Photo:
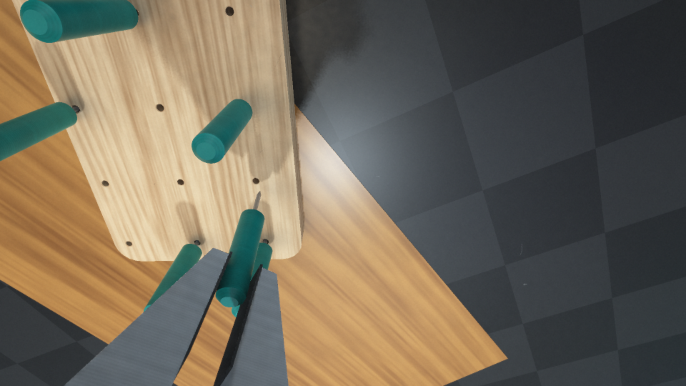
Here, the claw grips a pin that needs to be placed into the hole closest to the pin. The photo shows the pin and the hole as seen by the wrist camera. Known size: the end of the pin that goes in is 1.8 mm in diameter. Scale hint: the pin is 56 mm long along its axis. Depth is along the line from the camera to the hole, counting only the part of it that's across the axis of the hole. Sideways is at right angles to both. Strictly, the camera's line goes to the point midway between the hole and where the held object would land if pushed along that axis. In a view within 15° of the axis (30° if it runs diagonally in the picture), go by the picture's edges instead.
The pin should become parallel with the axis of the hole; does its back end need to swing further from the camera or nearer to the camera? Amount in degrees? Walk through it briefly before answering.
Tip at [260, 191]
50 mm back along its center line: [233, 285]
If it were straight, that would be at [227, 270]
The difference has a component of 13.7 px further from the camera
At about 2.37 px/mm, that's 13.7 / 2.37 = 5.8 mm
Its back end leans asin(5.8 / 50) = 7° that way, so its tip points nearer to the camera
So: Nearer, 7°
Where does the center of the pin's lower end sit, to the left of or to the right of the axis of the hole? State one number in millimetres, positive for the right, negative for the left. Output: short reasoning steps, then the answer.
Tip at [260, 191], hole at [255, 181]
Gap along the axis ≈ 4.7 mm
Pushed straight in, it lands at [262, 185]
Its miss has a component of 7.7 px to the right
Scale that way ≈ 2.33 px/mm
Offset = 7.7 / 2.33 = 3.3 mm
So: 3.3
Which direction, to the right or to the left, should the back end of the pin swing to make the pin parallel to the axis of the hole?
Left
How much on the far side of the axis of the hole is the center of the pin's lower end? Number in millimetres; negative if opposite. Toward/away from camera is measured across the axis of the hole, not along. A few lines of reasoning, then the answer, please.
Tip at [260, 191], hole at [255, 181]
Gap along the axis ≈ 4.7 mm
Pushed straight in, it lands at [262, 185]
Its miss has a component of 1.9 px further from the camera
Scale that way ≈ 1.96 px/mm
Offset = 1.9 / 1.96 = 1.0 mm
So: 1.0
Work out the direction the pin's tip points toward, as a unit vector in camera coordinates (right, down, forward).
[-0.02, -0.61, 0.79]
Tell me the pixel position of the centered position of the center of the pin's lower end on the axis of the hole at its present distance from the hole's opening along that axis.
[253, 186]
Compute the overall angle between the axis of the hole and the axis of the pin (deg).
8°
